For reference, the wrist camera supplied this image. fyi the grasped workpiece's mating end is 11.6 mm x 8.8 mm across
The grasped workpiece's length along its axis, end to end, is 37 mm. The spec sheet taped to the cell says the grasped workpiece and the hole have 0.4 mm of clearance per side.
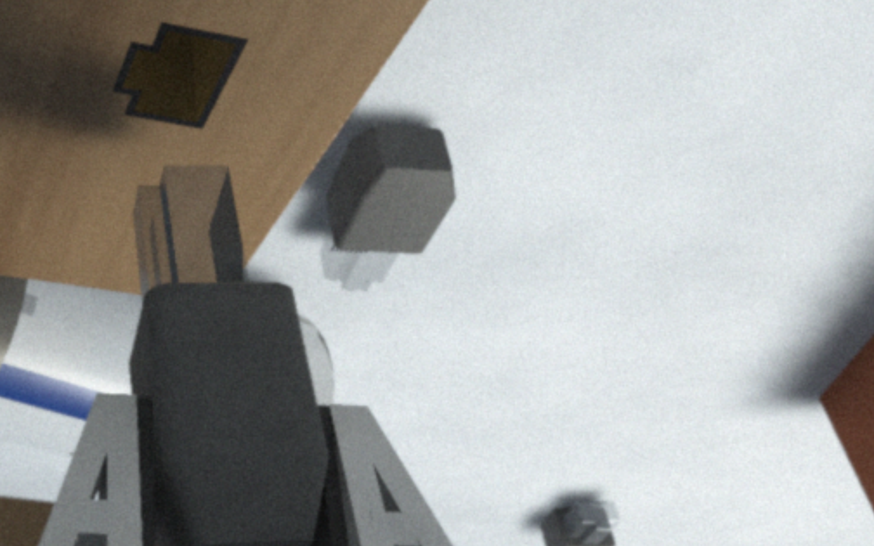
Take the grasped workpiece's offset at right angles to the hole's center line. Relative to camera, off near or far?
Far

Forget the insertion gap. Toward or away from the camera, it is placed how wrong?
Too far away from the camera

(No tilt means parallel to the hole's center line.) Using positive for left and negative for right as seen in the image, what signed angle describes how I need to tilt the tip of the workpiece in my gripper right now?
-4°

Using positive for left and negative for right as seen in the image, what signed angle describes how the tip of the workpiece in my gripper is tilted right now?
4°

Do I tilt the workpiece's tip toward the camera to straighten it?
No.

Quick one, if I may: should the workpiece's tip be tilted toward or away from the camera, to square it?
Away

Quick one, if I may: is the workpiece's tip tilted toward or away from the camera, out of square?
Toward

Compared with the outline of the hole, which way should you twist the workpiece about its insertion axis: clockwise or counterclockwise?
Twist it clockwise.

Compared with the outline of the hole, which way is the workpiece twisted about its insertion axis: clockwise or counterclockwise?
It's twisted counterclockwise.
